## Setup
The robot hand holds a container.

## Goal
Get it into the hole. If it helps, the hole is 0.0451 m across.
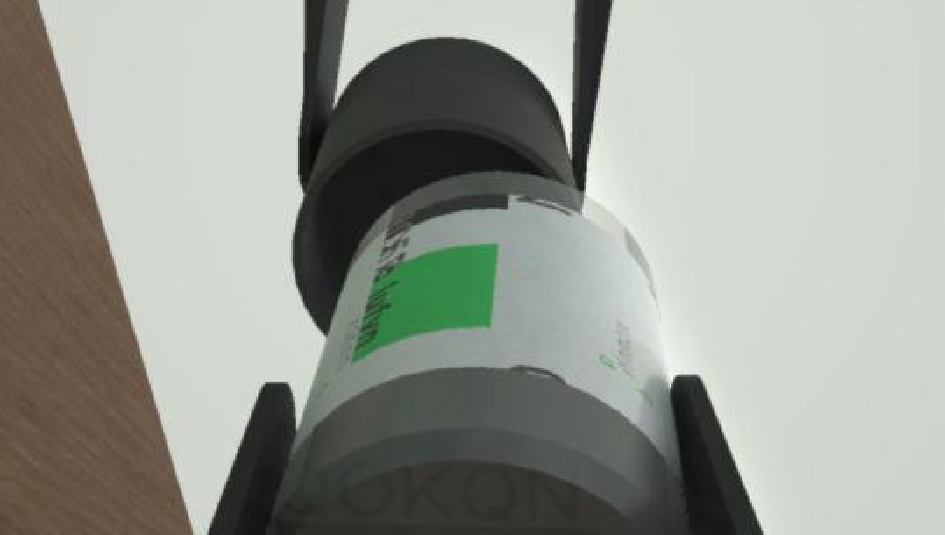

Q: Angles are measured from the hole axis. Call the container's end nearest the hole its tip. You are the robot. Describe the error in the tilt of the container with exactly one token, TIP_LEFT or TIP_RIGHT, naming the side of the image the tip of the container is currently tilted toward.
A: TIP_RIGHT

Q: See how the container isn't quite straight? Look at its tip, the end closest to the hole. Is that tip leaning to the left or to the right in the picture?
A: Right
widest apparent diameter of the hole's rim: 275 px
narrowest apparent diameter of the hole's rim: 247 px
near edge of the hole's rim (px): (440, 129)

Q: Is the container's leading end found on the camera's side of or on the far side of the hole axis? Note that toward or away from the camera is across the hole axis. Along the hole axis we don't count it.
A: camera's side

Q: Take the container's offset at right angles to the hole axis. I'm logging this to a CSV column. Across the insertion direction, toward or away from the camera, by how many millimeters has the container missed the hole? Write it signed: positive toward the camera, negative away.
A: 6.6
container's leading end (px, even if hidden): (501, 303)
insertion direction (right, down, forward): [-0.03, -0.33, 0.94]

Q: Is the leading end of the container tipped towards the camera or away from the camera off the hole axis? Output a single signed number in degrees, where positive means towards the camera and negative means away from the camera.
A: 4
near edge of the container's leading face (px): (503, 178)
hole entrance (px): (440, 258)
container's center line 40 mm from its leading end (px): (483, 504)
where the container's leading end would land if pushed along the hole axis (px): (497, 221)

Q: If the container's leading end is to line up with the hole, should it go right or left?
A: left

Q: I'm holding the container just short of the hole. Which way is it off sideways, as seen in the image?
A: Right.
